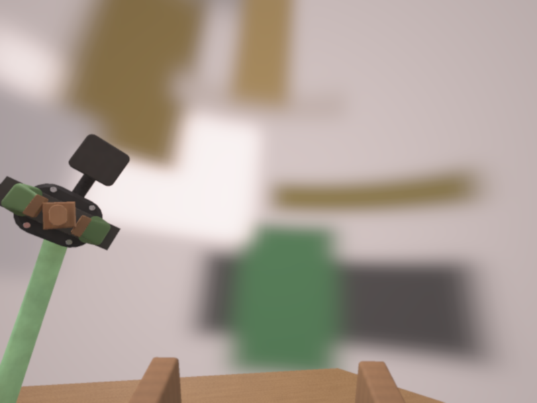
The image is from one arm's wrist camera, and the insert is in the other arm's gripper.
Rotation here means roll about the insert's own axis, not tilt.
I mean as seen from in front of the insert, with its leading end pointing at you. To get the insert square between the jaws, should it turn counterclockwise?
no

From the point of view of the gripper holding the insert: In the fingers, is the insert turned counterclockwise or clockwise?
clockwise
